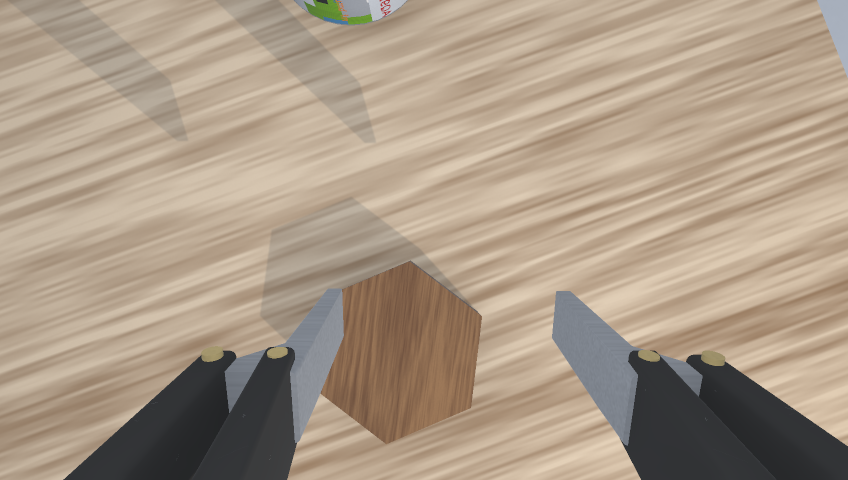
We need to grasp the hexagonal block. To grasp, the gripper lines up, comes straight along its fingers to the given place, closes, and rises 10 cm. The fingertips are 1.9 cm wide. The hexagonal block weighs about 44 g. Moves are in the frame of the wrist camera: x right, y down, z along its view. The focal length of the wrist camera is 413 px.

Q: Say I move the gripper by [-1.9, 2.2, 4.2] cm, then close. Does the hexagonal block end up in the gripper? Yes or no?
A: Yes

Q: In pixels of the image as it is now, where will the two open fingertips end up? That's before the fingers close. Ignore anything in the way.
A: [318, 345] and [483, 346]
